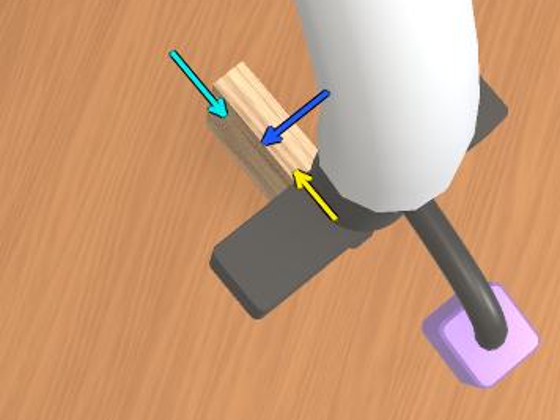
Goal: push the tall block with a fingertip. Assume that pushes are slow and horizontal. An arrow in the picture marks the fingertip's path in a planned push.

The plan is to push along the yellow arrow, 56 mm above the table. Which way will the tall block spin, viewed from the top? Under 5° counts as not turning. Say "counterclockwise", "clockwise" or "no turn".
no turn
